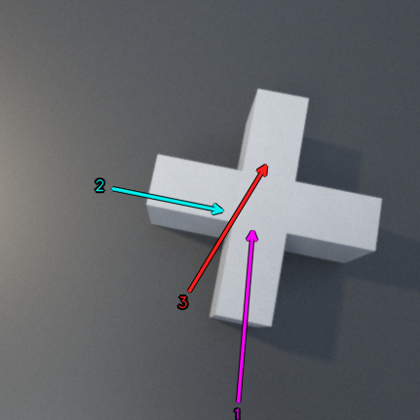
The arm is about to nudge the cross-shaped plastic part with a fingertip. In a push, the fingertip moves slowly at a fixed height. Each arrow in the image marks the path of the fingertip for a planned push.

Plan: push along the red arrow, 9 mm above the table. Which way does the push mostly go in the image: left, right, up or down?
up

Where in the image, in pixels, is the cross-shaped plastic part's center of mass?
[257, 212]

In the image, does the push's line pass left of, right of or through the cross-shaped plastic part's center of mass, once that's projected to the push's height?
Left of it

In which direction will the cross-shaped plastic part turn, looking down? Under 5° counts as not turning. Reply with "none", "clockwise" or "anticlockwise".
clockwise
